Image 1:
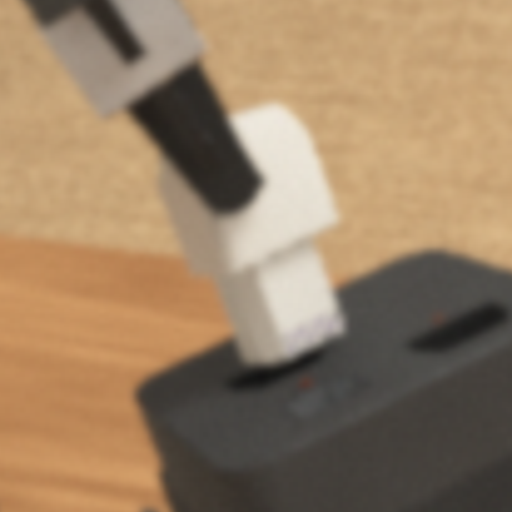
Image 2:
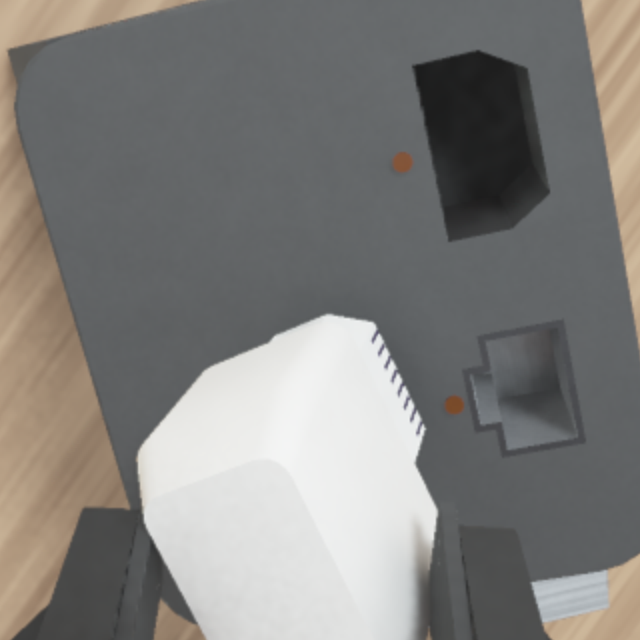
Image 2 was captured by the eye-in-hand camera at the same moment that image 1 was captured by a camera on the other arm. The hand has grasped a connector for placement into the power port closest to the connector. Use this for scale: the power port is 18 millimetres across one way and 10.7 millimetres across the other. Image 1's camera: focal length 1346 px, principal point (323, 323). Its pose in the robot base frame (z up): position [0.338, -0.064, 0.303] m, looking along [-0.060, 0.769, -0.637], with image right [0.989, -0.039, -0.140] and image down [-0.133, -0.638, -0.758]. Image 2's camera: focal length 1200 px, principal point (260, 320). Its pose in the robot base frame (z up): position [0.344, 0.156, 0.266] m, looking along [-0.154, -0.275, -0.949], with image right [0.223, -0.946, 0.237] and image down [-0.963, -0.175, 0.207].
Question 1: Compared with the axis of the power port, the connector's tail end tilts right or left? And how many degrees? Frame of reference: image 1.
Left, 1°

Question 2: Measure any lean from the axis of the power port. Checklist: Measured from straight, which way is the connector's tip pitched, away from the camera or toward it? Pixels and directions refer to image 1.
The tip is pitched 7° toward the camera.

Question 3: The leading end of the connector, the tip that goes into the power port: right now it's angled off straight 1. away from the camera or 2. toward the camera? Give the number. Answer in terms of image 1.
2

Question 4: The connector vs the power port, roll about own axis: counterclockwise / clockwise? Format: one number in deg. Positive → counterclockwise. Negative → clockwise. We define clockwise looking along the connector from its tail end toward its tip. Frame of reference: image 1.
13

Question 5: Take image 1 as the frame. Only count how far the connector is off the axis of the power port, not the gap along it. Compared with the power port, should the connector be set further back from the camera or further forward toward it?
Further back

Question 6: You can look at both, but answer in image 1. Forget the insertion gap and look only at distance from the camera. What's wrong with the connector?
Too close to the camera.

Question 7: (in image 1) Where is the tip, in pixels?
(301, 343)

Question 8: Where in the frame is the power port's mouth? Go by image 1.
(278, 367)

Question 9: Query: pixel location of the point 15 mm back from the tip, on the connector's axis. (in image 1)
(270, 262)

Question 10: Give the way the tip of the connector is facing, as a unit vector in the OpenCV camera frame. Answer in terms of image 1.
[0.34, 0.91, 0.22]

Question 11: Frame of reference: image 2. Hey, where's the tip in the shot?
(355, 392)

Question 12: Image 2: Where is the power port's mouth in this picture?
(343, 424)

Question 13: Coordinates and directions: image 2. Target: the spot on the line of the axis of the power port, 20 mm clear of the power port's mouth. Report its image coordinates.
(333, 507)

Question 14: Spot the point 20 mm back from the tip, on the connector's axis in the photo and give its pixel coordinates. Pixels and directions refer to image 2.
(316, 474)

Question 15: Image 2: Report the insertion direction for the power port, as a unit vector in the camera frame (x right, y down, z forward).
[0.11, -0.30, 0.95]

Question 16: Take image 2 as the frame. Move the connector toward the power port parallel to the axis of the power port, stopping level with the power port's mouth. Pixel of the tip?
(356, 381)

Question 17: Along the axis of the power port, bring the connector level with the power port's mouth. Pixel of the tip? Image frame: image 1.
(307, 360)

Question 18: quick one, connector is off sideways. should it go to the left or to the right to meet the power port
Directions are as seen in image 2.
to the left

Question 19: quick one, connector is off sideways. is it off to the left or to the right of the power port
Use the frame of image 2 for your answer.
to the right

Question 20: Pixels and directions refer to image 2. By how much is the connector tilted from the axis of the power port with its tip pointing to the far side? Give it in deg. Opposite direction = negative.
-1

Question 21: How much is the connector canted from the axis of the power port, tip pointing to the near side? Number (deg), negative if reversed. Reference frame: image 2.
1
